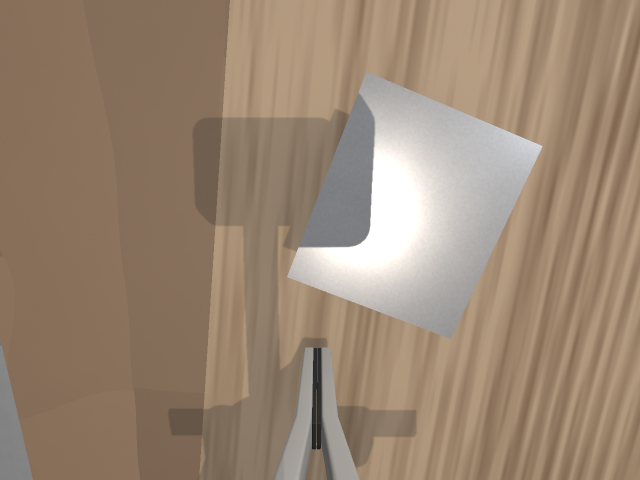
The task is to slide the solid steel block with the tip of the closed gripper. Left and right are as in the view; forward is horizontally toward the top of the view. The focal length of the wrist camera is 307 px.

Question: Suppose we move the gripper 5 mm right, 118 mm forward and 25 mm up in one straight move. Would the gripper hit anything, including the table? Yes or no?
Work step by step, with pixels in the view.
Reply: Path of the gripper's tip: (317, 361) to (330, 58)
Height above the table: 5 mm to 29 mm
After 37 mm, a finger hits the solid steel block at (333, 271).
Answer: Yes
